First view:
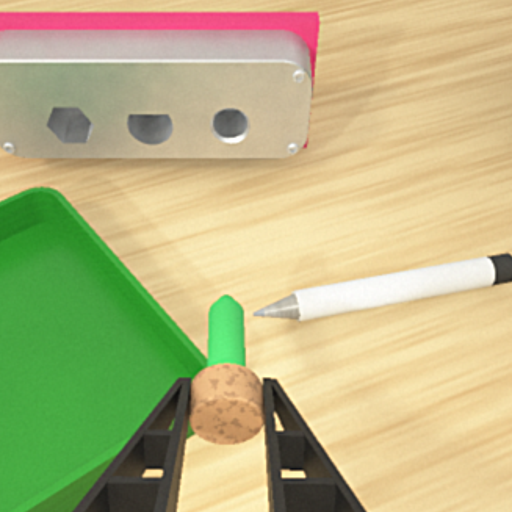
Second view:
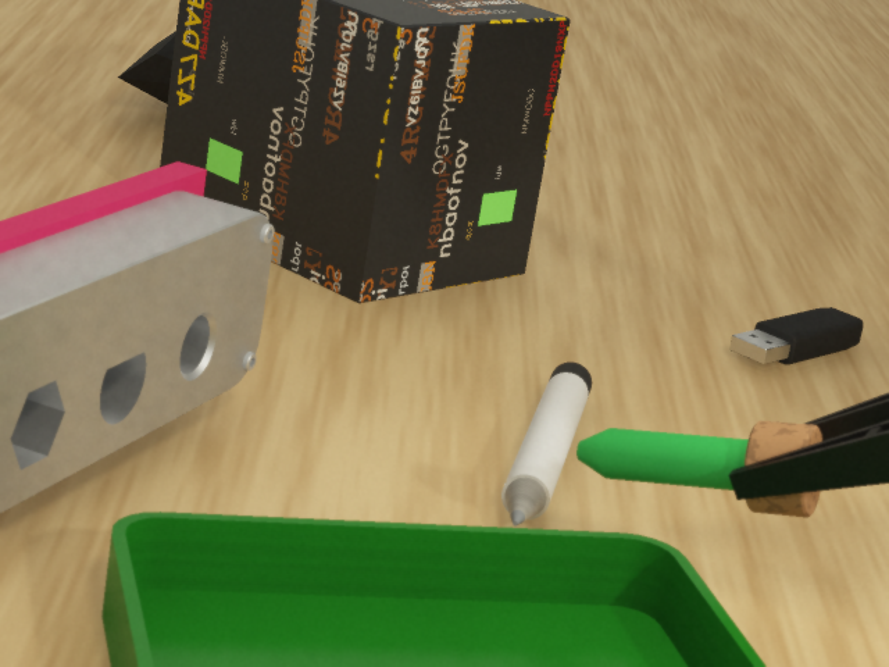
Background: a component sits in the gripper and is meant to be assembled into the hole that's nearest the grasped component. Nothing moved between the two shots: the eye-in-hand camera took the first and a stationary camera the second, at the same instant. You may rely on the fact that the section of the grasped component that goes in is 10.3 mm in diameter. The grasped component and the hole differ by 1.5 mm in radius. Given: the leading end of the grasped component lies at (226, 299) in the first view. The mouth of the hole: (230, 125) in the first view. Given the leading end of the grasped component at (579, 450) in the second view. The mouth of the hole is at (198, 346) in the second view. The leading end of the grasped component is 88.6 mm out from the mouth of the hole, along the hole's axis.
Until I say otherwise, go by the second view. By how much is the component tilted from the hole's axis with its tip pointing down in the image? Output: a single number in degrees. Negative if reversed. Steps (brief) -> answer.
Tip at (579, 450)
30 mm back along its center line: (724, 463)
If it were straight, that would be at (720, 494)
The difference has a component of 30.6 px up in the image
At about 5.08 px/mm, that's 30.6 / 5.08 = 6.0 mm
Its rear end leans asin(6.0 / 30) = 12° that way, so its tip points down in the image
So: 12

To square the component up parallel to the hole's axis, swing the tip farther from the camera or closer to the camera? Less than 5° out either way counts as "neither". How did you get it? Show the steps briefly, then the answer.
If it were straight, the component would be seen about 75° from end-on
It's seen about 72° from end-on
Its rear end leans 75 - 72 = 3° closer to the camera, so its tip points farther from the camera
So: neither
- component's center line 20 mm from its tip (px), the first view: (226, 345)
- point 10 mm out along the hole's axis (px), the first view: (229, 142)
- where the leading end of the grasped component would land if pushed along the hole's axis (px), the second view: (200, 332)
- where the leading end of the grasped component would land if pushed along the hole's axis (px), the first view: (230, 118)

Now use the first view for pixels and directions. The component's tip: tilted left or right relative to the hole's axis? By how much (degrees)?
1° left

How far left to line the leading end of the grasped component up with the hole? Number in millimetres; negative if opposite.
-0.1

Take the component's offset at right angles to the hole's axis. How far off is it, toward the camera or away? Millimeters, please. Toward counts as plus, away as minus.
+3.2 mm
